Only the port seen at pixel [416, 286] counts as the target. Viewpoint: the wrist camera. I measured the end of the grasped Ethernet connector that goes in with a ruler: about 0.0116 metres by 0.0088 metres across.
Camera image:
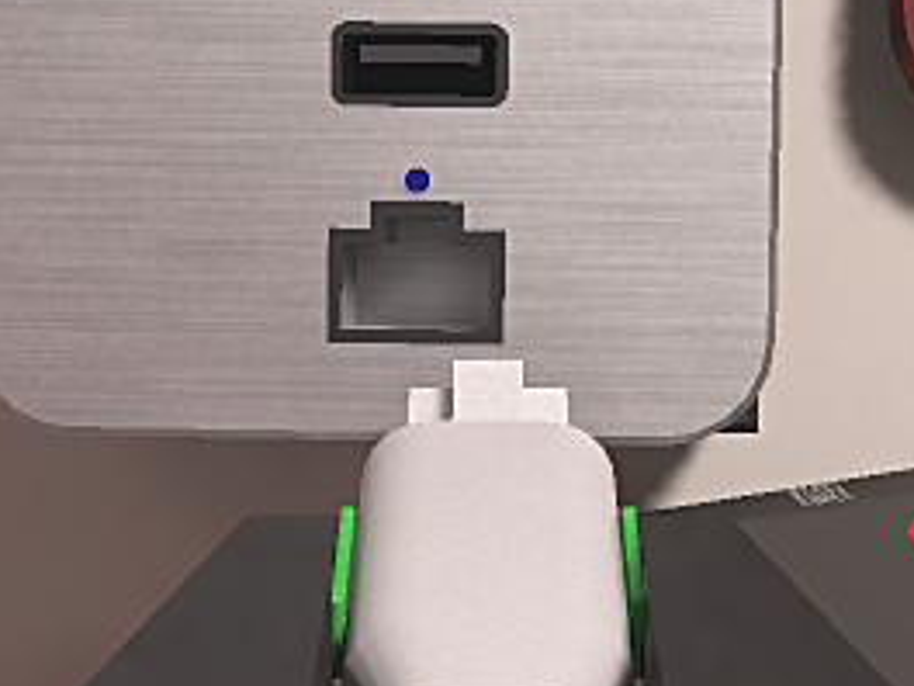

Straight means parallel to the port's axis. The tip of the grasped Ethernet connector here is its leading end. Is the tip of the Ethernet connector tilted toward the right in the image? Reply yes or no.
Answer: no

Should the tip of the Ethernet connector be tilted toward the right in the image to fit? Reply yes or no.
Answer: yes

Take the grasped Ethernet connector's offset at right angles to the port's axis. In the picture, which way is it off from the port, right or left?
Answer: right

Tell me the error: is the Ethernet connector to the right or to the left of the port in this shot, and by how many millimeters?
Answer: To the right, 6.2 millimeters

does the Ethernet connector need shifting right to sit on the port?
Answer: no

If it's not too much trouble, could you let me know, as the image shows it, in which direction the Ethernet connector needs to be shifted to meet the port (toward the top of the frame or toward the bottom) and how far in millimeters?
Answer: Toward the top of the frame, 10.5 mm

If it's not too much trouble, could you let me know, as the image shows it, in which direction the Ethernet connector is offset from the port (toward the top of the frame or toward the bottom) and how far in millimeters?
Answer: Toward the bottom of the frame, 10.5 mm

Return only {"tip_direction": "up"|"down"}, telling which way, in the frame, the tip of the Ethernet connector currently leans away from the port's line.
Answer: {"tip_direction": "up"}

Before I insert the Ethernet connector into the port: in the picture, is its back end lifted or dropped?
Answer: Dropped
